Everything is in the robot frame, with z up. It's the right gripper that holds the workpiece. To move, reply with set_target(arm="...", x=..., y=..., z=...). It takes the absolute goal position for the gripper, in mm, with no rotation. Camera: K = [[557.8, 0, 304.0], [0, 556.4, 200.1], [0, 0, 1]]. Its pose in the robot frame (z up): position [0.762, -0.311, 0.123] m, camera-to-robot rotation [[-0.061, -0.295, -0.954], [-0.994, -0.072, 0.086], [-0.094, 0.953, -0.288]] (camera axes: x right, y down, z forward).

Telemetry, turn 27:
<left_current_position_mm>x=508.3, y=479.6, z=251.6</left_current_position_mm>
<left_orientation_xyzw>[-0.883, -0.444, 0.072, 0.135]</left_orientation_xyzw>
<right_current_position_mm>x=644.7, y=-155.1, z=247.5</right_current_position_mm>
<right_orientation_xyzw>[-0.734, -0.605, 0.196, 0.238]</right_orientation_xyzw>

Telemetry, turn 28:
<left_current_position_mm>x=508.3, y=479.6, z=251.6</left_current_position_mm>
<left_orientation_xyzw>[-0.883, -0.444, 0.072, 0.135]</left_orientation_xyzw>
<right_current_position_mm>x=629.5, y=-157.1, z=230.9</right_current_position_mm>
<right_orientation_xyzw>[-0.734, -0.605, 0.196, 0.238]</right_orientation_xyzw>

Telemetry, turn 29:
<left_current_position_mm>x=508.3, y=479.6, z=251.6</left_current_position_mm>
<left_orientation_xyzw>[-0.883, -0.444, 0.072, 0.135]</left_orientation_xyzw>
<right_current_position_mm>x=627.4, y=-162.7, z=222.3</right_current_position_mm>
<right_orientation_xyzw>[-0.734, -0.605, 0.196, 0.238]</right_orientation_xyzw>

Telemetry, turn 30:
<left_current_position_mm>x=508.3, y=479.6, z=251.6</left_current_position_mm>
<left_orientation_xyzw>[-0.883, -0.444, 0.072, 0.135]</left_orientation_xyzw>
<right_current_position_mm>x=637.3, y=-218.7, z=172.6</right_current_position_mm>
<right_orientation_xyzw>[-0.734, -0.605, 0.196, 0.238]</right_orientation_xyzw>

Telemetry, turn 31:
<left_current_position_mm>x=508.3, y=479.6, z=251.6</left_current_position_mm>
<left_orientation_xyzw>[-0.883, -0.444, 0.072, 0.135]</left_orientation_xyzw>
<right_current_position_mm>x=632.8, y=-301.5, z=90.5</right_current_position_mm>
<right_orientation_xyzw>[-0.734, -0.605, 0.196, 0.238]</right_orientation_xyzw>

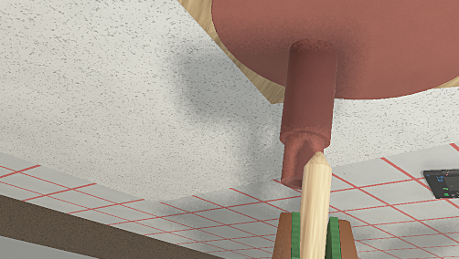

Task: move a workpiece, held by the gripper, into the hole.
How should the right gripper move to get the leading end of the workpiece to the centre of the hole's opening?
set_target(arm="right", x=588.9, y=-293.2, z=84.0)
